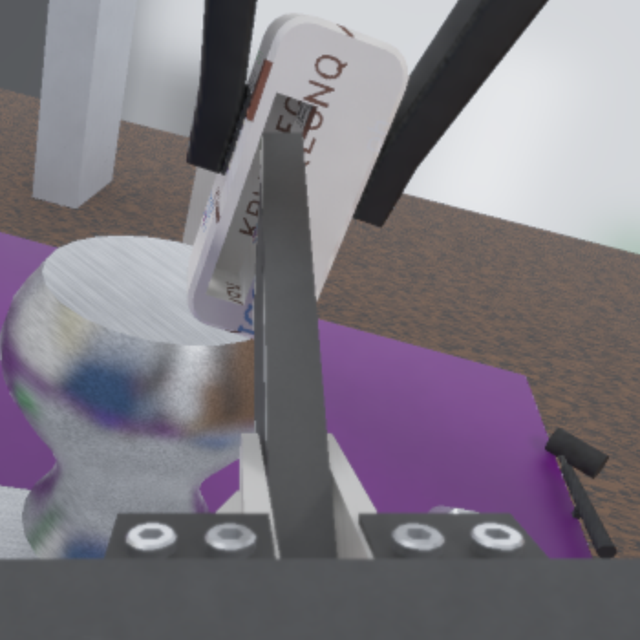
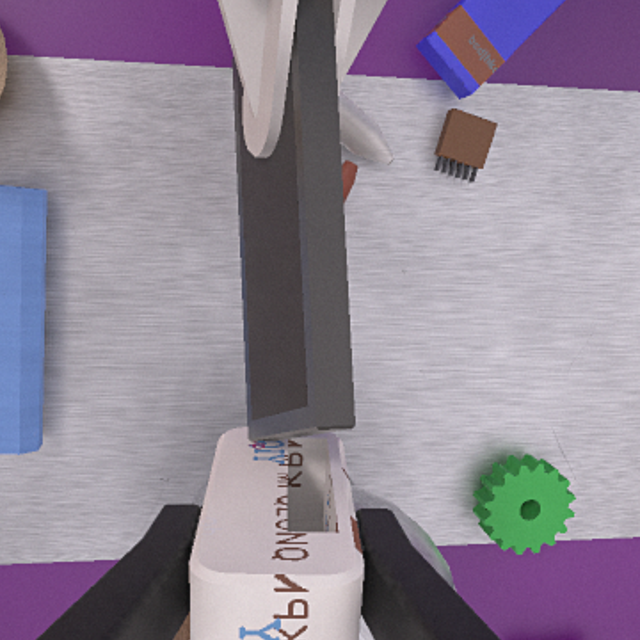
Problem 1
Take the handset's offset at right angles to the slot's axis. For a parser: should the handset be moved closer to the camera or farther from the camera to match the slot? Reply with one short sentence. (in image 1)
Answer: It should be moved closer to the camera.

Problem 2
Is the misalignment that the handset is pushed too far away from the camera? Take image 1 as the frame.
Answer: Yes

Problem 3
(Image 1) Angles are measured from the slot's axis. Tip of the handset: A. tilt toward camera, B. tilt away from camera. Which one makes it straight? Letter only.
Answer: B

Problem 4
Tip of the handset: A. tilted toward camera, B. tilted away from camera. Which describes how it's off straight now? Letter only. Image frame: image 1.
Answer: A

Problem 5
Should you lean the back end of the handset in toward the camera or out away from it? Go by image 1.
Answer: toward

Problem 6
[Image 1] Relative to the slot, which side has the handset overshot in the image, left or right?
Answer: Right

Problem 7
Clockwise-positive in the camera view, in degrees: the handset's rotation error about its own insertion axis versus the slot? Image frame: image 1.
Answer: -19°

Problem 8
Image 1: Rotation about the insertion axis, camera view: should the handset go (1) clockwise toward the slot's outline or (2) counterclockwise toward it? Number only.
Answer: 1

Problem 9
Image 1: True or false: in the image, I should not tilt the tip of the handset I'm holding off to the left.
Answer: False
